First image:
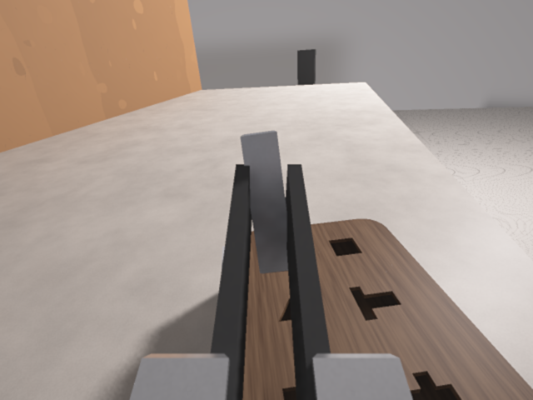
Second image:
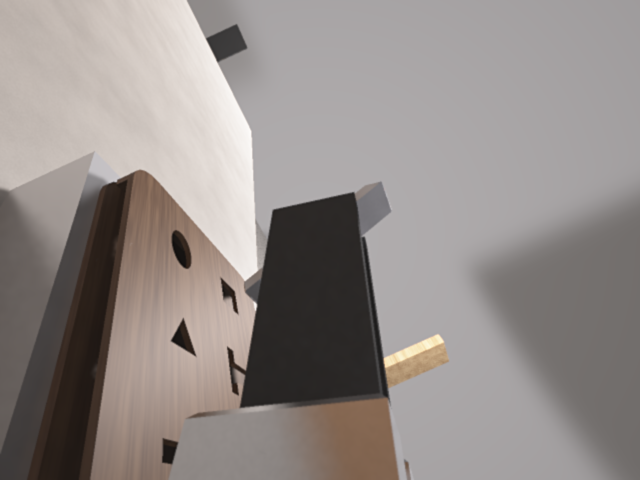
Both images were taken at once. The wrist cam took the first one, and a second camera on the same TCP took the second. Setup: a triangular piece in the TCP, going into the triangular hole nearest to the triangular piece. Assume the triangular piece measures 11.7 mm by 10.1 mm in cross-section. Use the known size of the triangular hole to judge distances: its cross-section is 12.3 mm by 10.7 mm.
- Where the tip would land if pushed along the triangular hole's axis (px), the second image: (172, 331)
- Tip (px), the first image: (277, 268)
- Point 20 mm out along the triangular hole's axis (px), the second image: (248, 309)
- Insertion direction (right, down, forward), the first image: [0.06, 0.88, 0.46]
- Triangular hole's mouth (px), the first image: (292, 312)

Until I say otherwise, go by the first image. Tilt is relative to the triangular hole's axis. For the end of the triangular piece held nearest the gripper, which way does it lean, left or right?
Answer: left

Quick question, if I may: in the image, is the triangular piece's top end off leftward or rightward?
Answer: It is off 4° leftward.
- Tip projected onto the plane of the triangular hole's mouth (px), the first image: (279, 314)
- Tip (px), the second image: (250, 296)

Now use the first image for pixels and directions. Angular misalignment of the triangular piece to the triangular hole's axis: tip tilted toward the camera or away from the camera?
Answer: Toward

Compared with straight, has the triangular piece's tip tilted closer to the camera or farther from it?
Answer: Closer to the camera.
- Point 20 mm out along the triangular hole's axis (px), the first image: (291, 273)

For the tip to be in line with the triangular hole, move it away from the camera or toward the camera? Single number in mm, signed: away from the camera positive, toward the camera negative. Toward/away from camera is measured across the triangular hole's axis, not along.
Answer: 0.9
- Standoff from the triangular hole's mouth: 23.2 mm
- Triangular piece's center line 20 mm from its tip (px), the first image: (269, 213)

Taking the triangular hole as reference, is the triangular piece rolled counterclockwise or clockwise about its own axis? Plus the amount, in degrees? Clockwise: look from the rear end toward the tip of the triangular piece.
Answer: Clockwise, 7°

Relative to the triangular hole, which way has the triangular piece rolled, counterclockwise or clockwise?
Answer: Clockwise
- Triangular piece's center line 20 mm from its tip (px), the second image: (308, 250)
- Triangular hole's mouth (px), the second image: (184, 338)

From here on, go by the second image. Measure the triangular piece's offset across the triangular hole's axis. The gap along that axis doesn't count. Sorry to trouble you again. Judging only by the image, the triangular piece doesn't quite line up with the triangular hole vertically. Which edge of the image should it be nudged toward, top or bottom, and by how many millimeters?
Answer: Bottom, 2.9 mm

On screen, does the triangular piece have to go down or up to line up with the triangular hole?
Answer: Down

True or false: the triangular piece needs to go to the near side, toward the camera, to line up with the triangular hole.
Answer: False

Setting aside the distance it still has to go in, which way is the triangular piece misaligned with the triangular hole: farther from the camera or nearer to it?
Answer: Nearer
